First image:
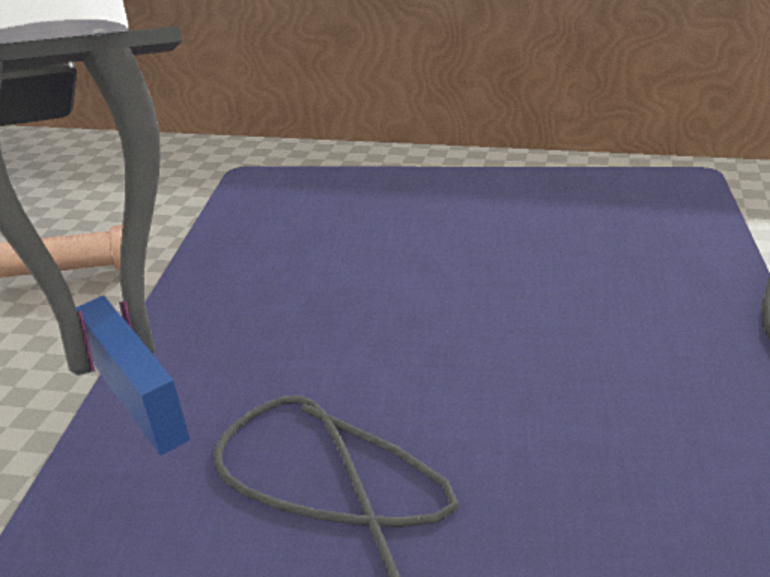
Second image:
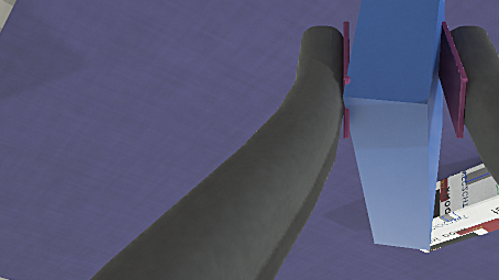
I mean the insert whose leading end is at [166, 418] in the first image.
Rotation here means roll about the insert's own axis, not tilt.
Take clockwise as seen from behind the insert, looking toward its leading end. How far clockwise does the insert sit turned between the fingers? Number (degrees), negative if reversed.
10

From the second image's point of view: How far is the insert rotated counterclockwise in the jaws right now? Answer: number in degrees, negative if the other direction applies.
-10

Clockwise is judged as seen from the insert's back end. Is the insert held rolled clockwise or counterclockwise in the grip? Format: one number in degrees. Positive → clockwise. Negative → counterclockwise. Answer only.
10
